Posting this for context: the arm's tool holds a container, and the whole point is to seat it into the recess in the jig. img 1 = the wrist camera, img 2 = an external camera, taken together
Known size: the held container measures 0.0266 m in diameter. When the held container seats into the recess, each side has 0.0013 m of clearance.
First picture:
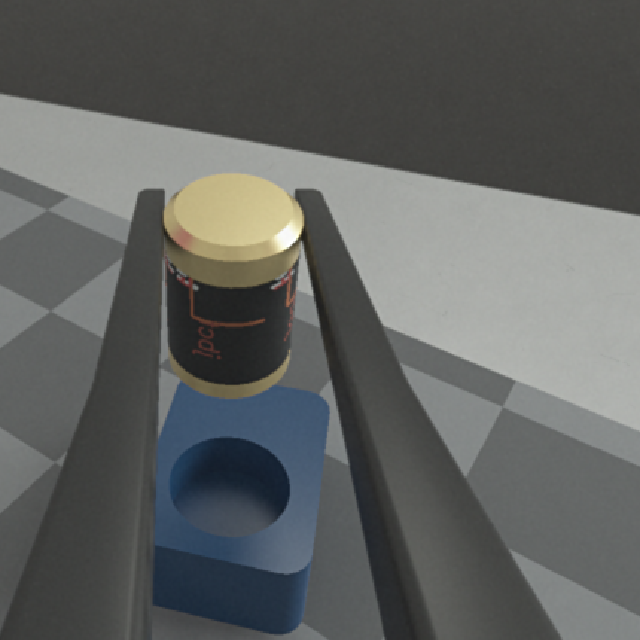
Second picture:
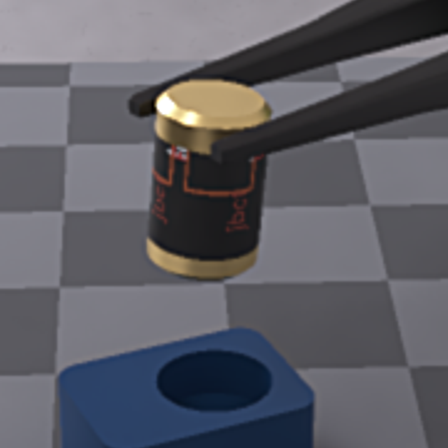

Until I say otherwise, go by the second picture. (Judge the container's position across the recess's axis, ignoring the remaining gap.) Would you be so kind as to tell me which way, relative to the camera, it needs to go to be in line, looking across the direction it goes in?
Away from the camera

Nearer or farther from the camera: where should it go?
farther

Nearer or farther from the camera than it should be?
nearer

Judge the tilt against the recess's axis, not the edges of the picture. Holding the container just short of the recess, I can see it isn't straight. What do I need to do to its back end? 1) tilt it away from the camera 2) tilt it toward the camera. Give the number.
2

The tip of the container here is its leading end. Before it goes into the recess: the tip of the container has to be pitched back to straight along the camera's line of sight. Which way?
Away from the lens

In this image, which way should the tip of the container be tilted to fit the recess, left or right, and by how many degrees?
Right, 5 degrees

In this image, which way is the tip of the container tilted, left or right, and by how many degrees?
Left, 5 degrees

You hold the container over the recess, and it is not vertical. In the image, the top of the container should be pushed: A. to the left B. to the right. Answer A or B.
A

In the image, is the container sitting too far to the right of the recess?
No

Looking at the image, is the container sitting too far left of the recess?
Yes
